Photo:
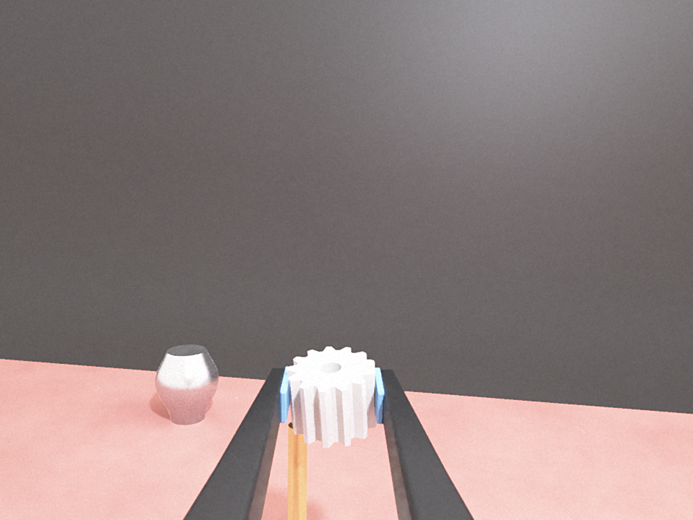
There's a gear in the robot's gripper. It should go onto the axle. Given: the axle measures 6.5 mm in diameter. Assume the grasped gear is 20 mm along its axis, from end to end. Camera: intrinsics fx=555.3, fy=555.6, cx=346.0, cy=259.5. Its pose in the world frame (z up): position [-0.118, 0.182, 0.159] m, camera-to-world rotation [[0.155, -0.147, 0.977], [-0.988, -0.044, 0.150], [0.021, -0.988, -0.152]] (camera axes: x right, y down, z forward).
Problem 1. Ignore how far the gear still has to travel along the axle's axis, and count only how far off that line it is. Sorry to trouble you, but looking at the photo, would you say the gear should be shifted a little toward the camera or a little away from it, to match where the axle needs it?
away

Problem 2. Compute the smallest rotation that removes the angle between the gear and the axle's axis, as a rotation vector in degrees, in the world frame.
[2, 11, 0]

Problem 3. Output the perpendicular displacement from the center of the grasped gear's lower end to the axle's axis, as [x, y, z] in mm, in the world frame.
[0.1, 12.3, 0.0]

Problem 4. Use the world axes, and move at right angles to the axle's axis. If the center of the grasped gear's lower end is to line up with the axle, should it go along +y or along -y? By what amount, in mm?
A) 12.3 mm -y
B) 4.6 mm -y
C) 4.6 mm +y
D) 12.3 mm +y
D

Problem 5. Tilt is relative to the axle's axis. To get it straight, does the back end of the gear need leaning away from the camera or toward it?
Away from the camera

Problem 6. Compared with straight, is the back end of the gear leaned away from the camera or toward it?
Toward the camera

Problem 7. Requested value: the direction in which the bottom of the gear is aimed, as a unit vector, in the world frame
[0.18, -0.04, -0.98]

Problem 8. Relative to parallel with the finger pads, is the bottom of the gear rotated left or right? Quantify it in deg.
4° right

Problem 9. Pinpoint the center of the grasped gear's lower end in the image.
(334, 420)

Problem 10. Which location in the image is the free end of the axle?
(297, 424)

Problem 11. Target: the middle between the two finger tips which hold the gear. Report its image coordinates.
(332, 381)

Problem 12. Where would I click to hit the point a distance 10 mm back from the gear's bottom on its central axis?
(332, 394)

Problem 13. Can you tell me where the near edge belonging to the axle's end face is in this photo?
(297, 429)

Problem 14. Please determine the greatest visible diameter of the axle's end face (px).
19

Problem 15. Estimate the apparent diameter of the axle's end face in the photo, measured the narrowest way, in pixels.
9

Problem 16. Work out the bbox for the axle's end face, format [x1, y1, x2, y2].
[288, 420, 307, 429]

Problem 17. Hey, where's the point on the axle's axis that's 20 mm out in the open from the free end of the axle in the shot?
(298, 367)

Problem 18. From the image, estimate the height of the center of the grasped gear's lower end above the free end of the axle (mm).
2.8

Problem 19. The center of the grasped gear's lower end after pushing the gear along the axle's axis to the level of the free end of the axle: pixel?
(334, 428)

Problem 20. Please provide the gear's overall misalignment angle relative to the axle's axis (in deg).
11
